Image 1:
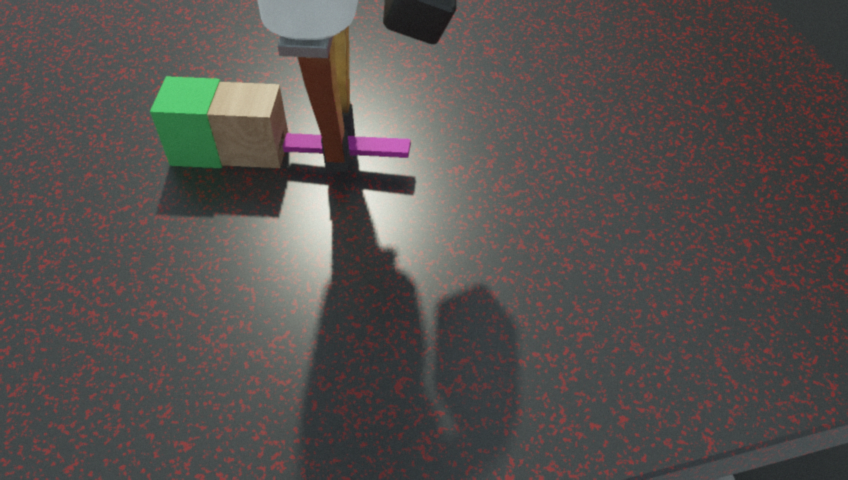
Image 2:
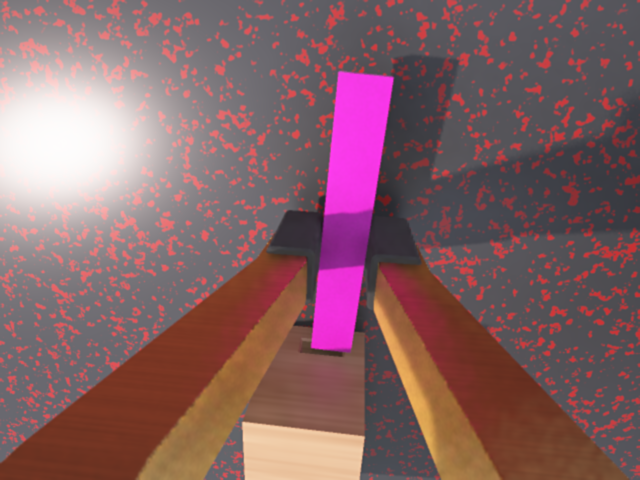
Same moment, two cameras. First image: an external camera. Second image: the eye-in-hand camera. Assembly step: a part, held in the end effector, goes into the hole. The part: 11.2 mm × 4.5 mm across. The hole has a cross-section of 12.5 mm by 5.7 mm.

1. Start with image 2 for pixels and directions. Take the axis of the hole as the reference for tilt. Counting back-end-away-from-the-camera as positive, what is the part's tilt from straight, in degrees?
-3 degrees

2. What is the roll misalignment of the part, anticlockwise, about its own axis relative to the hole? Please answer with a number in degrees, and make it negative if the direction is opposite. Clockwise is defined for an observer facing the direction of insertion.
1

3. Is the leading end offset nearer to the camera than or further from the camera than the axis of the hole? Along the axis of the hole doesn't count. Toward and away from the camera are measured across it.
nearer

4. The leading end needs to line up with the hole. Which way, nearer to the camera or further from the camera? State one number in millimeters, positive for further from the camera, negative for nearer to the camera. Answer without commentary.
2

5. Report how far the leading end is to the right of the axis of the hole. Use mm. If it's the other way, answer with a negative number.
3

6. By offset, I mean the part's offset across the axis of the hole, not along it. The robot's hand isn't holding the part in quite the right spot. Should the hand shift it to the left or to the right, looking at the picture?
It should shift it to the left.

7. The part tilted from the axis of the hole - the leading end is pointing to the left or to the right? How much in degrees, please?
left, 3°

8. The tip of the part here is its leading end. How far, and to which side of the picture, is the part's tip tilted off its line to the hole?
3° to the left
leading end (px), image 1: (285, 142)
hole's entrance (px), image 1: (282, 141)
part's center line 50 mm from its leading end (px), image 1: (369, 146)
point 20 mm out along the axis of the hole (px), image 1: (315, 143)
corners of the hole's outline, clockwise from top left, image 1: (283, 131), (284, 138), (280, 152), (279, 145)
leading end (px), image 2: (331, 344)
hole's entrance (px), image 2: (322, 347)
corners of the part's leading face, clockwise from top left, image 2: (312, 337), (350, 342), (350, 352), (311, 347)
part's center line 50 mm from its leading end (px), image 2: (352, 179)
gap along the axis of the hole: 3 mm
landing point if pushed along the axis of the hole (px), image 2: (330, 353)
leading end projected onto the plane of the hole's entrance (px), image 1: (280, 142)

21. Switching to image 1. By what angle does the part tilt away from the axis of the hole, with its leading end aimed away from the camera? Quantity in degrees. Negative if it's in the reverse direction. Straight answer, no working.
4

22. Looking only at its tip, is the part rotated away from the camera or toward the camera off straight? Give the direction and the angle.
Away from the camera, 4°
